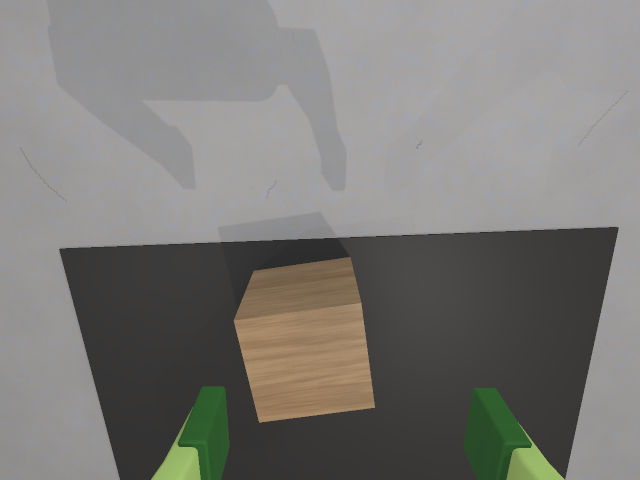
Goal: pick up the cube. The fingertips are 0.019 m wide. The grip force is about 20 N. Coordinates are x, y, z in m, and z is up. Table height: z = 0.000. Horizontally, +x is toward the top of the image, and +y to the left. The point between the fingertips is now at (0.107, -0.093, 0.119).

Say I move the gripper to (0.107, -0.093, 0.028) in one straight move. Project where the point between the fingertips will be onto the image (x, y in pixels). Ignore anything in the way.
(334, 285)

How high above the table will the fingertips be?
0.028 m

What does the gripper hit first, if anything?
The cube

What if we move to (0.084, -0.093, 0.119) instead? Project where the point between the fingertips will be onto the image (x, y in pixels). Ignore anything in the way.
(346, 478)

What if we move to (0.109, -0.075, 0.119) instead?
(287, 414)

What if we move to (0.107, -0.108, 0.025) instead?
(361, 283)

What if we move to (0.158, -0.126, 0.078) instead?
(436, 214)

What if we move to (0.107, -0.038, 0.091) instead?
(190, 360)

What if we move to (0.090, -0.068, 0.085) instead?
(275, 387)
